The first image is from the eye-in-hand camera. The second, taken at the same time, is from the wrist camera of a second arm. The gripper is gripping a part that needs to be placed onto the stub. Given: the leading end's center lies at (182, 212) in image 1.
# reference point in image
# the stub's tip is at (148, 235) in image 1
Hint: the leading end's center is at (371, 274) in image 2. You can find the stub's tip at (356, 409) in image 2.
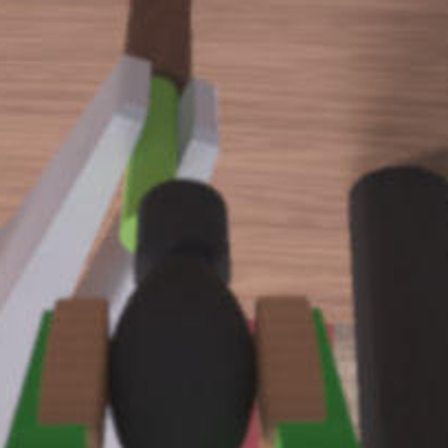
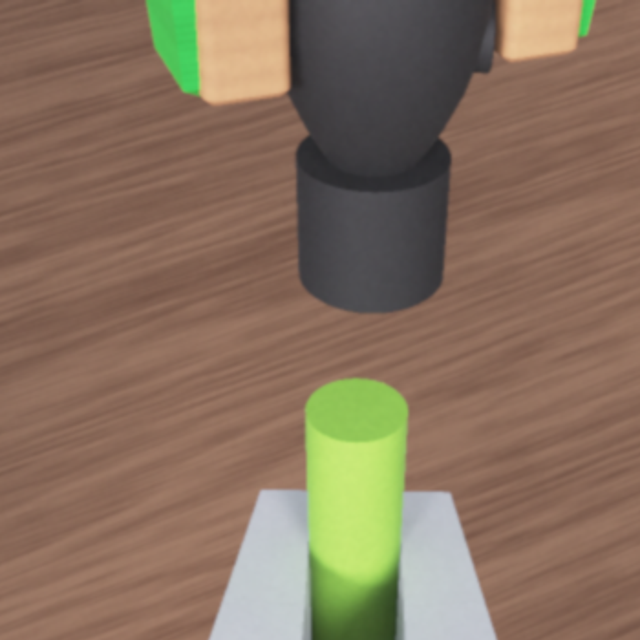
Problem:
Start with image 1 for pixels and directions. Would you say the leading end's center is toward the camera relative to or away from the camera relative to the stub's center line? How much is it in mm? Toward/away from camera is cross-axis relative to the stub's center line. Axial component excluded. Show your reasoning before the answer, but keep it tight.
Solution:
Image 1: leading end at (182, 212), stub at (148, 235)
Image 2: leading end at (371, 274), stub at (356, 409)
Let g be the gap along the axis, d the offset away from image 1's camera, and s the offset to the right in image 1
s ≈ 5.1 mm
In image 1 it looks -3.3 mm out along the axis: 0.69 g + 0.72 d - 0.02 s = -3.3
In image 2 it looks 12.4 mm out along the axis: 0.78 g - 0.59 d + 0.22 s = 12.4
Solving: g = 6.4 mm, d = -10.6 mm
Answer: toward, 10.6 mm

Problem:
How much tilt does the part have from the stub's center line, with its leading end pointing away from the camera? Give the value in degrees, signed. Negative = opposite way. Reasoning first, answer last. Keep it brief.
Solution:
Leading end at (182, 212)
30 mm back along its center line: (182, 396)
If it were straight, that would be at (182, 396)
The difference has a component of 0.0 px away from the camera
At about 5.9 px/mm, that's 0.0 / 5.9 = 0.0 mm
Its back end leans asin(0.0 / 30) = 0° that way
Answer: 0
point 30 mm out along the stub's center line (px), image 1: (139, 407)
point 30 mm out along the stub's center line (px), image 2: (361, 80)
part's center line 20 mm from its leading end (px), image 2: (375, 63)
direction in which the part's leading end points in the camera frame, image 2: [-0.02, 0.76, 0.65]
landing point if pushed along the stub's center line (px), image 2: (369, 332)
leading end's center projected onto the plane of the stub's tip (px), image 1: (182, 182)
